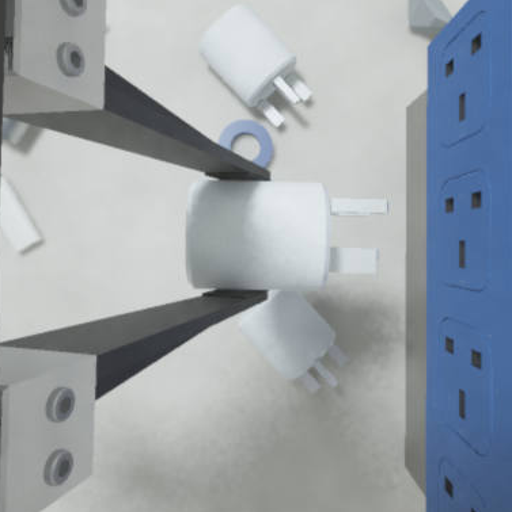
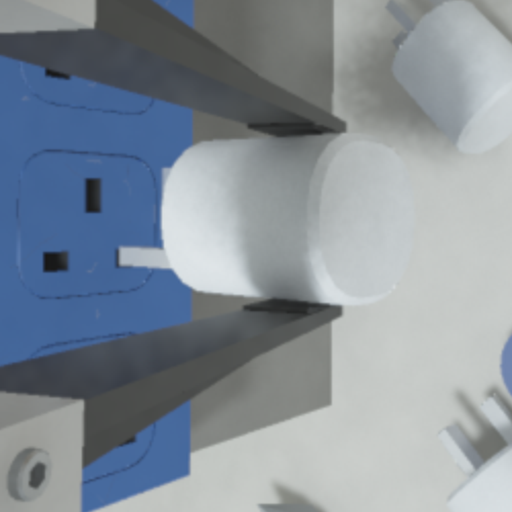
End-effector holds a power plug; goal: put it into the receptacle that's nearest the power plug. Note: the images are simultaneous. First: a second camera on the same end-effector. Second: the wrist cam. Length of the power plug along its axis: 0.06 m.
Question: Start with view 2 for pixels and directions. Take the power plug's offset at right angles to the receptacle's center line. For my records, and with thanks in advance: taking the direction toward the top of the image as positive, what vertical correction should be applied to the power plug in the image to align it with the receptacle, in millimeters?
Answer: -2 mm
